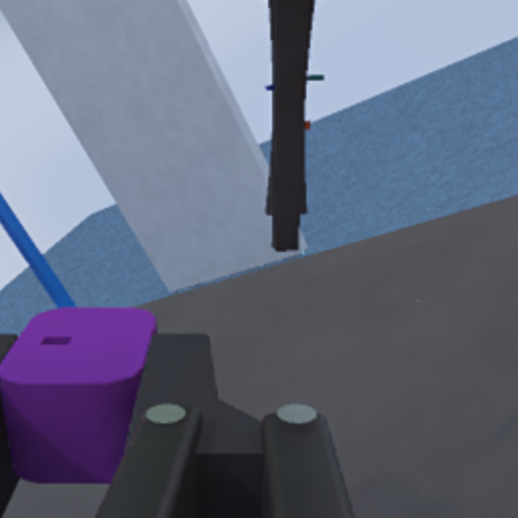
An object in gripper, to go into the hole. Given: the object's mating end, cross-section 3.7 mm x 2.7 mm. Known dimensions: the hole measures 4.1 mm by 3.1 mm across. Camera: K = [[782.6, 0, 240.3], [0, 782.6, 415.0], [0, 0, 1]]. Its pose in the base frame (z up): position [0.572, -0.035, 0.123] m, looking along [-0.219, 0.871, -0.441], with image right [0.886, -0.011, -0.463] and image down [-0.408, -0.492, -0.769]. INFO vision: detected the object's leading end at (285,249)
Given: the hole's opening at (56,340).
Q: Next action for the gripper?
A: Roll the object 13.4° clockwise, as seen from its rear end. Move the object 36 mm to the left and 9 mm nearer to the camera. Then slide it straight in.
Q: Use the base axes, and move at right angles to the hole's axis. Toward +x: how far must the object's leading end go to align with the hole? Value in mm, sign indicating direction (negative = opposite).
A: -31
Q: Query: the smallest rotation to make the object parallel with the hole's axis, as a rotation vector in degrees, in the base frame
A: [0, 0, 0]
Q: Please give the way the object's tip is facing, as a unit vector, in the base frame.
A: [-0.46, -0.03, -0.89]
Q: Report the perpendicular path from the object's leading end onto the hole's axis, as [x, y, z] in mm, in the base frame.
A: [-30.8, -12.0, 16.6]
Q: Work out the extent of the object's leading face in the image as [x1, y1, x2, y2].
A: [271, 246, 298, 252]
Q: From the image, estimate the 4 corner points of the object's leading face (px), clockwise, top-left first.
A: (271,247), (293,246), (298,250), (276,252)
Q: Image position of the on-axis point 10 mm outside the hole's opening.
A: (48,276)
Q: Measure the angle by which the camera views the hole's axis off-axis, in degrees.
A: 68.6
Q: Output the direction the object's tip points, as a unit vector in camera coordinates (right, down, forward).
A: [0.00, 0.89, 0.46]
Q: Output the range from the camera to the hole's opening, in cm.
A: 12.2 cm
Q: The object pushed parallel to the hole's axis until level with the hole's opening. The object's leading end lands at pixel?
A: (283,312)
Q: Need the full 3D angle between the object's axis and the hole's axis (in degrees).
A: 0.0
